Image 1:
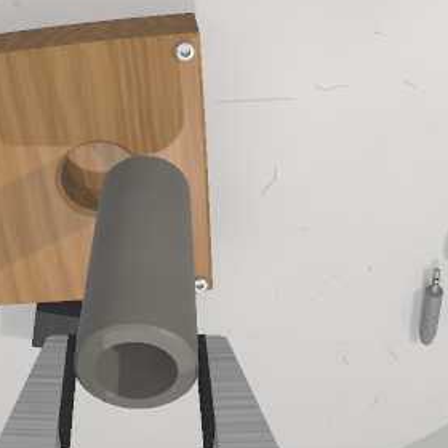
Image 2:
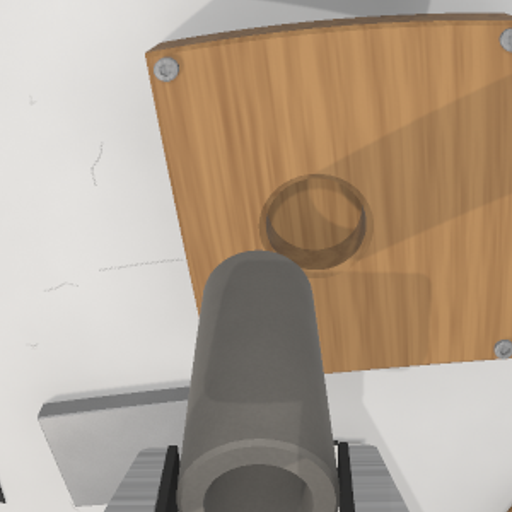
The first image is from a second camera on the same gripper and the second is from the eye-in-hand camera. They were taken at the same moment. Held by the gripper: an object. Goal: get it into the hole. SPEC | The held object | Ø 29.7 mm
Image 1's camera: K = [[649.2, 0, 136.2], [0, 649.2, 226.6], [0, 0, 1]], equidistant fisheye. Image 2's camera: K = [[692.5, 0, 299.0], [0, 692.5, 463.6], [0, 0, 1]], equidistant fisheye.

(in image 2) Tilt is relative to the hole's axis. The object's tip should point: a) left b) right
b
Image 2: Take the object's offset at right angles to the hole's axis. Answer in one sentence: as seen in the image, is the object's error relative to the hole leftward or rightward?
Its error is leftward.
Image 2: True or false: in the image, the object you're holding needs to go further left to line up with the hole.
False
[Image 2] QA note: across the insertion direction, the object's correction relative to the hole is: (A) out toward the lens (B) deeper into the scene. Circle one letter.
A
